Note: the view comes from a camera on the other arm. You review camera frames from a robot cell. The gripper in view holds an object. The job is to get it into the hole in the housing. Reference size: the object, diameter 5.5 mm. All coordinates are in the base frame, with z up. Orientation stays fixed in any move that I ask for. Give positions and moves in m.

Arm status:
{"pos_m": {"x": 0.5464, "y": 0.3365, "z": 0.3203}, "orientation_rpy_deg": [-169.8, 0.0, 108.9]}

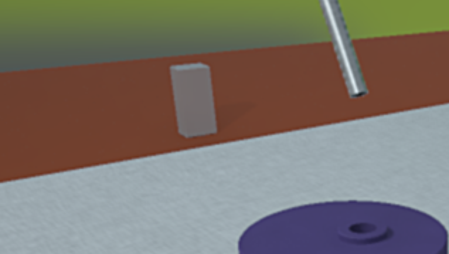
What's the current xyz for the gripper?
{"x": 0.5464, "y": 0.3365, "z": 0.3203}
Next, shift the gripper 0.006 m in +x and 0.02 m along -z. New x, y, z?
{"x": 0.5524, "y": 0.3365, "z": 0.3003}
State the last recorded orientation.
[-169.8, 0.0, 108.9]
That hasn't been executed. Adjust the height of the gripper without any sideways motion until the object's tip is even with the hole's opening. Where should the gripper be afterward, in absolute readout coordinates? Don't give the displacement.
{"x": 0.5464, "y": 0.3365, "z": 0.2767}
